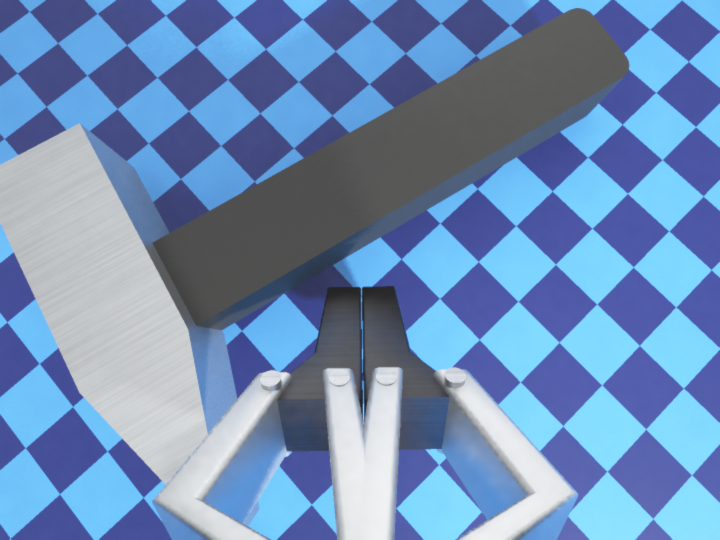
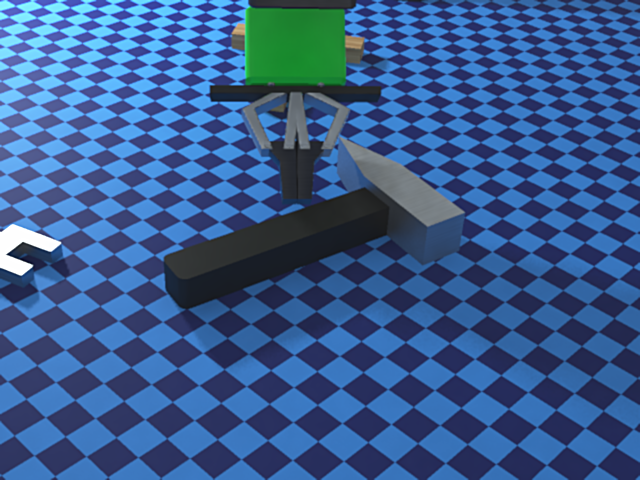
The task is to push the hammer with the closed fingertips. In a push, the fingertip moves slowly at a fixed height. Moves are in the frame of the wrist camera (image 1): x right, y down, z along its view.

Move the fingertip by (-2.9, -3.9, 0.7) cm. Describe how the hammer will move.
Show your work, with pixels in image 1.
The push goes from (361, 311) to (272, 188).
In image 1, it goes mostly up.
The center of mass is at (154, 291).
The push's line passes right of the center of mass.
Pushing up, right of the center of mass, turns it counterclockwise.
Answer: It slides, and turns counterclockwise by about 30° (seen from above).

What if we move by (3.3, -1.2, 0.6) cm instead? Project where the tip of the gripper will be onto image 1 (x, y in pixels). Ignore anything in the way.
(465, 270)
